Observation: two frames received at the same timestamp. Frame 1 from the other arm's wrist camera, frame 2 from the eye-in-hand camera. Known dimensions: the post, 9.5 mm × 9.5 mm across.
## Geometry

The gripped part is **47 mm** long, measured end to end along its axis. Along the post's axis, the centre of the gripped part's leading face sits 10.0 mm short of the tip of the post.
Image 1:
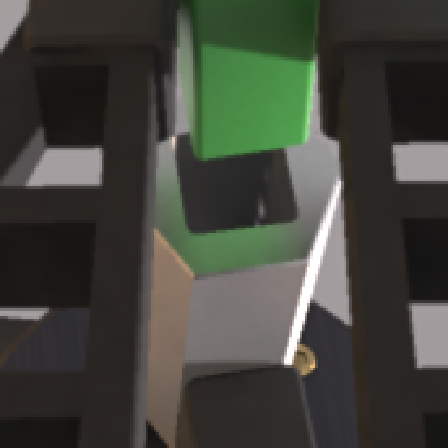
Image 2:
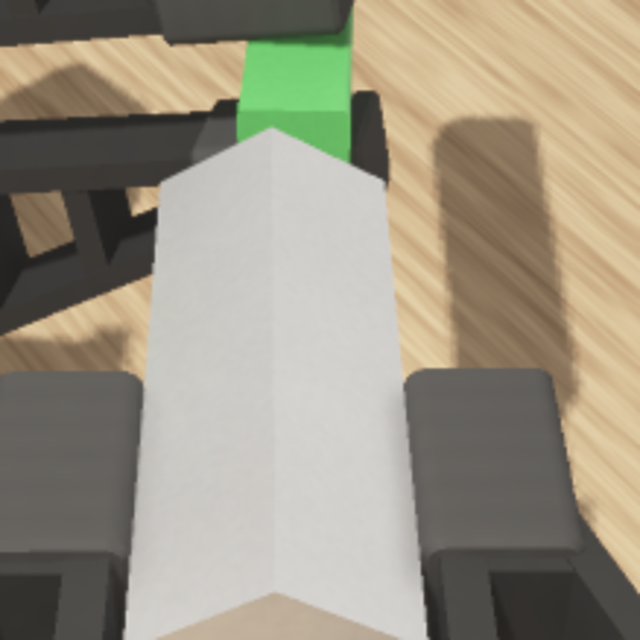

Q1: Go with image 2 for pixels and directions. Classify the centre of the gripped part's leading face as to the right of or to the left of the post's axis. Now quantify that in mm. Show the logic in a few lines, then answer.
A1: Leading end at [272, 232], post at [293, 159]
Gap along the axis ≈ 10.0 mm
Pushed straight on, it lands at [278, 166]
Its miss has a component of 14.4 px to the left
Scale that way ≈ 11.75 px/mm
Offset = 14.4 / 11.75 = 1.2 mm
So: Left, 1.2 mm
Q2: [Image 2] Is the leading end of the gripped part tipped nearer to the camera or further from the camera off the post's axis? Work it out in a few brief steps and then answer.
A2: If it were straight, the gripped part would be seen about 34° from end-on
It's seen about 36° from end-on
Its tail end leans 36 - 34 = 2° further from the camera, so its leading end points nearer to the camera
So: Nearer
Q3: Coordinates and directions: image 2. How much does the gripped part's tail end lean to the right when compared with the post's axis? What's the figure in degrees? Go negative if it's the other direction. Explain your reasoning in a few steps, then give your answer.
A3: Leading end at [272, 232]
30 mm back along its center line: [274, 496]
If it were straight, that would be at [249, 481]
The difference has a component of 25.9 px to the right
At about 14.93 px/mm, that's 25.9 / 14.93 = 1.7 mm
Its tail end leans asin(1.7 / 30) = 3° that way, so its leading end points to the left
So: 3
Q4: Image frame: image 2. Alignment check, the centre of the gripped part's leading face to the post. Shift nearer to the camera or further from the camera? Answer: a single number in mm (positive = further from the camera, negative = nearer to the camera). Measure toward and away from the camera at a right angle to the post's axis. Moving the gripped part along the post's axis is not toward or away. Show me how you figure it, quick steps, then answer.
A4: Image 2: leading end at [272, 232], post at [293, 159]
Image 1: leading end at [234, 177], post at [242, 103]
Let g be the gap along the axis, d the offset away from image 2's camera, and s the offset to the right in image 2
s ≈ -1.2 mm
In image 2 it looks 5.9 mm out along the axis: 0.52 g + 0.86 d + 0.01 s = 5.9
In image 1 it looks -0.5 mm across the axis (right is positive): -0.96 d - 0.27 s = -0.5
Solving: g = 9.9 mm, d = 0.9 mm
So: -0.9
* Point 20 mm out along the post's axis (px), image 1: [238, 216]
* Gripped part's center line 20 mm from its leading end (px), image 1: [220, 269]
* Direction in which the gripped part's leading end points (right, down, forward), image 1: [0.07, -0.60, -0.79]
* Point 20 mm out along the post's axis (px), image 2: [282, 297]
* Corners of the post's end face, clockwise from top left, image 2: [236, 109], [350, 111], [348, 208], [238, 205]
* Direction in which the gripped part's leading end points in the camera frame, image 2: [0.00, -0.66, 0.75]
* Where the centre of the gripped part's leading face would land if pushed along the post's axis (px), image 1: [236, 117]
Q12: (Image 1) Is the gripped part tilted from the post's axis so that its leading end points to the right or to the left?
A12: Right
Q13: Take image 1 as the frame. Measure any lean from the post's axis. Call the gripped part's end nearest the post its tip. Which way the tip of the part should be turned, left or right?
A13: It should be turned to the left.
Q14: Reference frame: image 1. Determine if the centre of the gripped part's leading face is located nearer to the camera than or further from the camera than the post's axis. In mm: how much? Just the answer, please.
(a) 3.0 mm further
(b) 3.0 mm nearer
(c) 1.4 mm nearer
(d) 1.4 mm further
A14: c
